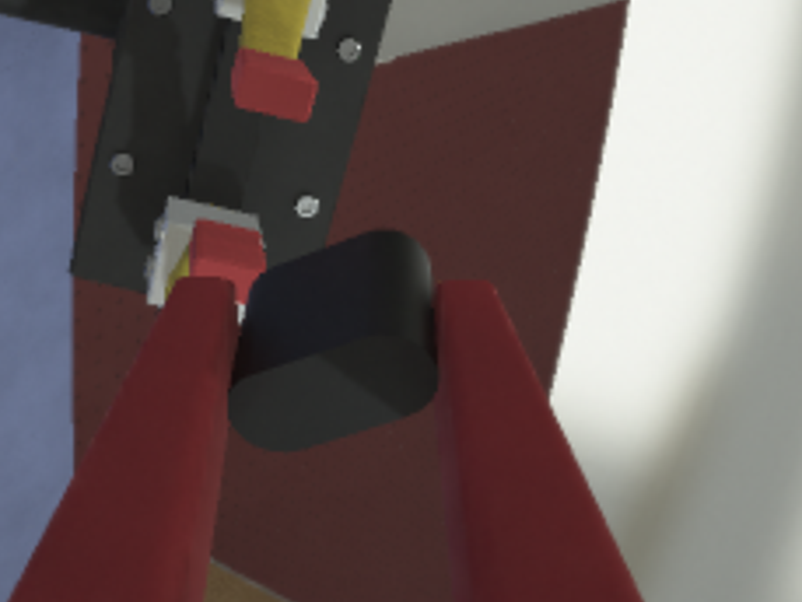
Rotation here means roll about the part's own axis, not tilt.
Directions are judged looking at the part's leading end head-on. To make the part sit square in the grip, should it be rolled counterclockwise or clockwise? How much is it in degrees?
Counterclockwise, 26 degrees
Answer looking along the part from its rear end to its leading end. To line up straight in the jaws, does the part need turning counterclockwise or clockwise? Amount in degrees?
Clockwise, 26 degrees
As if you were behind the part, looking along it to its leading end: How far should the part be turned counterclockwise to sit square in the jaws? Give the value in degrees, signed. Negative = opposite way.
-26
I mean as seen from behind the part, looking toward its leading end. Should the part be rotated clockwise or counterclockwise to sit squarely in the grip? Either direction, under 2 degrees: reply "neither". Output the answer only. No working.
Clockwise
